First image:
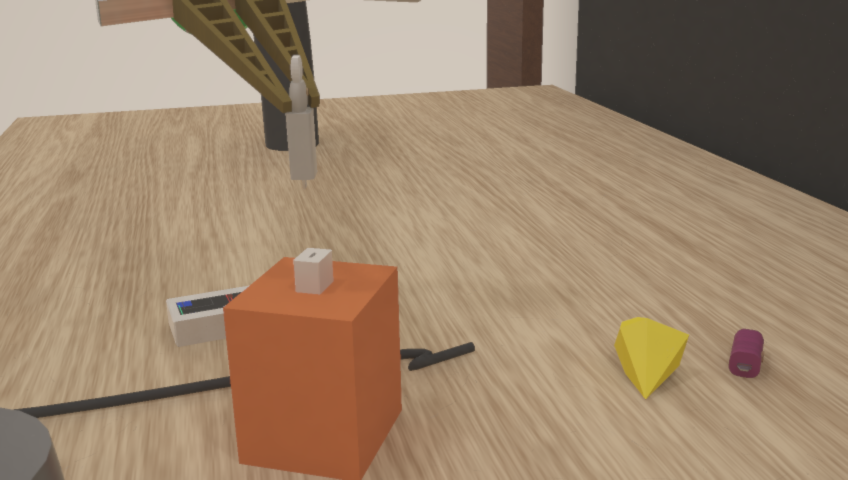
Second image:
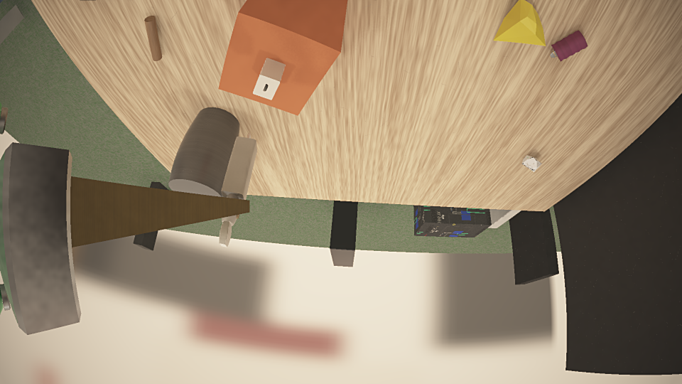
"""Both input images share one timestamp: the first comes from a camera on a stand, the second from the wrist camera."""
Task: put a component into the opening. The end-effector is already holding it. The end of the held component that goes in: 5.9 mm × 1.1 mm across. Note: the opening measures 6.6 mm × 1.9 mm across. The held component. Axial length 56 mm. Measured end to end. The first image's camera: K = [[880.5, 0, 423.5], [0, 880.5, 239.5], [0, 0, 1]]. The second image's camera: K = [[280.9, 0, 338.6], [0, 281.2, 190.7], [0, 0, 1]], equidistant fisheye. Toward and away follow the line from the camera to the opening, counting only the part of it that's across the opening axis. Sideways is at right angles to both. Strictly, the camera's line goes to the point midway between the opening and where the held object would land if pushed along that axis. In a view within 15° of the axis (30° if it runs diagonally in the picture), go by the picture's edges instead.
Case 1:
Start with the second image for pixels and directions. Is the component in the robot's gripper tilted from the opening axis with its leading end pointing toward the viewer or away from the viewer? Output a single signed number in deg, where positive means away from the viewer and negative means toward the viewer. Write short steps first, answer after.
If it were straight, the component would be seen about 57° from end-on
It's seen about 58° from end-on
Its tail end leans 58 - 57 = 1° away from the viewer, so its leading end points toward the viewer
Answer: -1
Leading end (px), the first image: x=305, y=188
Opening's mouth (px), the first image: x=312, y=255
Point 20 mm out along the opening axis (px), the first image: x=310, y=212
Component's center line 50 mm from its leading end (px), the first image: x=296, y=72
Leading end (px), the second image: x=249, y=135
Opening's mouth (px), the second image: x=265, y=87
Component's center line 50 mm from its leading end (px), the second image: x=226, y=231
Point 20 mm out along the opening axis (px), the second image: x=257, y=114
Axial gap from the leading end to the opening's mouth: 31.9 mm
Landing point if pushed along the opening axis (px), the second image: x=263, y=90
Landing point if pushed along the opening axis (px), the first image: x=309, y=257
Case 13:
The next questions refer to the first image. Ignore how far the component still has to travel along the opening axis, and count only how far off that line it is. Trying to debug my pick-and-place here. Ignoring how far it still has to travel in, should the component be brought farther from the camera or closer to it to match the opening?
Farther
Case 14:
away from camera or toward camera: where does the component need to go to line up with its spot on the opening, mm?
away from camera, 2.4 mm
